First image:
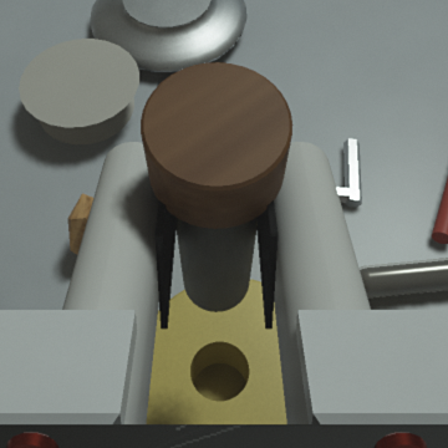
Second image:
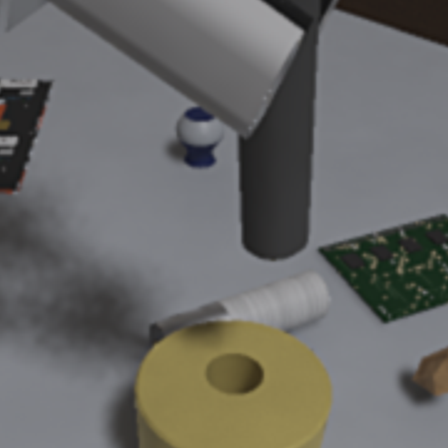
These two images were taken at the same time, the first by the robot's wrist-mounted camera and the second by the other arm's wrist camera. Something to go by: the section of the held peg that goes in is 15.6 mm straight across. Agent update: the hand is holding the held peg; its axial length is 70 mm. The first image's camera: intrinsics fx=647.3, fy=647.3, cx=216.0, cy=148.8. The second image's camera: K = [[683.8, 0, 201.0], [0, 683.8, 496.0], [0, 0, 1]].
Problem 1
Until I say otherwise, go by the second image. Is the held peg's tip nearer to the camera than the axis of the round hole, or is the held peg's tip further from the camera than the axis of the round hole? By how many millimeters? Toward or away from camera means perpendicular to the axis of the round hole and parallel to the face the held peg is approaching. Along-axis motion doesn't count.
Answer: nearer, 1.5 mm
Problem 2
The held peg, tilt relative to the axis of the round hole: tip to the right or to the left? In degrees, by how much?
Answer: right, 6°
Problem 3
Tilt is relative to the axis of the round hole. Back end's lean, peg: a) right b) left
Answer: b
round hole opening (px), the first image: [219, 370]
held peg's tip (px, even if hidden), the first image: [216, 281]
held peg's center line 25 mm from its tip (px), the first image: [216, 241]
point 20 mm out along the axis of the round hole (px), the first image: [219, 346]
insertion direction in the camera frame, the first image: [0.01, 0.59, 0.80]
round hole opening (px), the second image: [234, 373]
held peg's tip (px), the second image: [275, 245]
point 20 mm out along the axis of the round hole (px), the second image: [239, 318]
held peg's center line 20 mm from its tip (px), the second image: [275, 159]
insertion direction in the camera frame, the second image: [-0.02, 0.58, 0.81]
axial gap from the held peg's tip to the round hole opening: 43.6 mm
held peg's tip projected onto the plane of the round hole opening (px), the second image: [258, 379]
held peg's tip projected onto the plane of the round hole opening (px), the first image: [217, 345]
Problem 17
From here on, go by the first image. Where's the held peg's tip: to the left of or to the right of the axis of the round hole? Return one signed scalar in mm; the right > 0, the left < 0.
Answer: -0.4
